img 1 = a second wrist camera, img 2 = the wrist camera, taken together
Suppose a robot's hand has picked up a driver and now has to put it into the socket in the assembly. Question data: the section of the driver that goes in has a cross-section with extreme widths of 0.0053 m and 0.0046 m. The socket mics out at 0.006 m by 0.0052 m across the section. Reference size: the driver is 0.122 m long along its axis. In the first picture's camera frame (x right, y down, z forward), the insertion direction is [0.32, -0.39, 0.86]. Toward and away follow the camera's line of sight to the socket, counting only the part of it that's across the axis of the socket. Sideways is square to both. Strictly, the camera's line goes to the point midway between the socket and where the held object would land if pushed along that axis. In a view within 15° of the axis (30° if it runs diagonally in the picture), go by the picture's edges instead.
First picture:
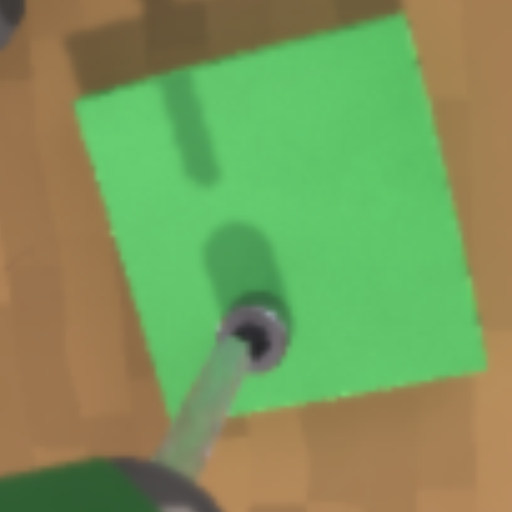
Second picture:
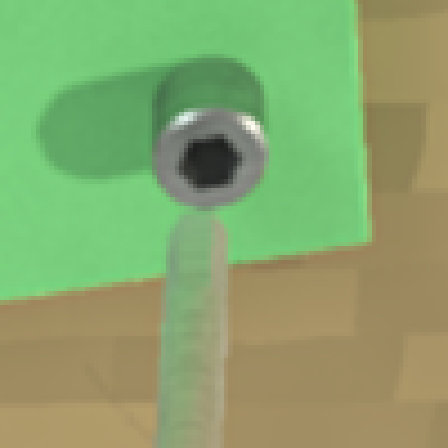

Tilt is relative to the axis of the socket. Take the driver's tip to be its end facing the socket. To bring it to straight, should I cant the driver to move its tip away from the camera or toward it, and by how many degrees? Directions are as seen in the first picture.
Tip toward the camera, 3.0°

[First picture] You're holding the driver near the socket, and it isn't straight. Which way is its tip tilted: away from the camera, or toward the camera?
away

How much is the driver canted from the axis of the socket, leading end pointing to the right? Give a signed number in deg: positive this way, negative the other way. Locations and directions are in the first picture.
-0.4

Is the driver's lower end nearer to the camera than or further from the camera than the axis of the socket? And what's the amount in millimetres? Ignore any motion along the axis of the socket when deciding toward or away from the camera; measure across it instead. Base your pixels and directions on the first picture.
Nearer, 0.2 mm
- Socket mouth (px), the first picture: (251, 341)
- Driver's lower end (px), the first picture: (232, 353)
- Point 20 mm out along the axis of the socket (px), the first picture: (225, 395)
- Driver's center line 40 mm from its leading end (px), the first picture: (175, 470)
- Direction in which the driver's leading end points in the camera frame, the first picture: [0.30, -0.35, 0.89]
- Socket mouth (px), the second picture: (209, 163)
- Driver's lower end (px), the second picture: (198, 233)
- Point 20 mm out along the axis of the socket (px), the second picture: (213, 324)
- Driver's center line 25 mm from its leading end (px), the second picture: (188, 438)
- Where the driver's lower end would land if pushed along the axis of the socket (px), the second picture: (197, 176)
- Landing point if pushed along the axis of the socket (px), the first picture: (241, 334)

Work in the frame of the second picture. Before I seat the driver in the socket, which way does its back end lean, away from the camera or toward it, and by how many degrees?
Toward the camera, by 2.0 degrees.

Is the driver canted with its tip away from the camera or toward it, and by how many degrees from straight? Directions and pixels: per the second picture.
Tip away from the camera, 2.0°
